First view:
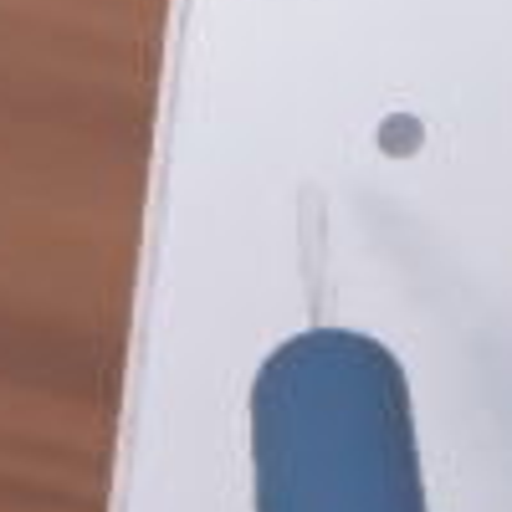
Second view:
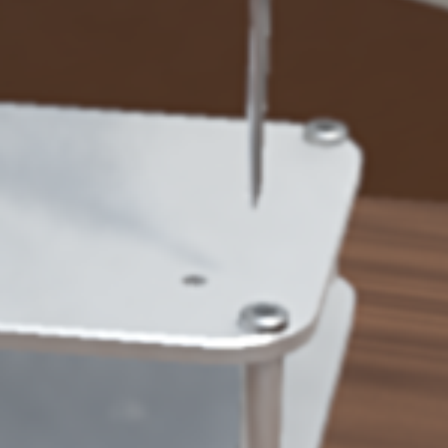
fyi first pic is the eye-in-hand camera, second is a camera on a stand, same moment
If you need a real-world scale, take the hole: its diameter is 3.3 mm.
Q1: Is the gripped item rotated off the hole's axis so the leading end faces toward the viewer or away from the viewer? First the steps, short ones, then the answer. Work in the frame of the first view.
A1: Leading end at (307, 177)
30 mm back along its center line: (328, 387)
If it were straight, that would be at (331, 356)
The difference has a component of 30.2 px away from the viewer
At about 16.83 px/mm, that's 30.2 / 16.83 = 1.8 mm
Its tail end leans asin(1.8 / 30) = 3° that way, so its leading end points toward the viewer
=> toward

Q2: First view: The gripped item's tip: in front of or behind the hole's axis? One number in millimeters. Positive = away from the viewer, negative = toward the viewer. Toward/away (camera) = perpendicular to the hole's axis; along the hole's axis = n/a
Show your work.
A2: The first view: leading end at (307, 177), hole at (400, 135)
The second view: leading end at (252, 213), hole at (194, 280)
Let g be the gap along the axis, d the offset away from the first view's camera, and s the offset to the right in the first view
s ≈ -6.5 mm
In the first view it looks 1.1 mm out along the axis: 0.32 g + 0.95 d + 0.05 s = 1.1
In the second view it looks 8.0 mm out along the axis: 0.92 g + 0.38 d - 0.07 s = 8.0
Solving: g = 8.8 mm, d = -1.5 mm
=> -1.5
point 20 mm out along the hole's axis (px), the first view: (424, 240)
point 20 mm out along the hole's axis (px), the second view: (199, 122)
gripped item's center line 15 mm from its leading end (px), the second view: (257, 91)
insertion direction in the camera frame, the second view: [-0.06, 0.96, 0.28]
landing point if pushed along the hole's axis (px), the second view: (250, 282)
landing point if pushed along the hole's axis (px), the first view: (301, 133)
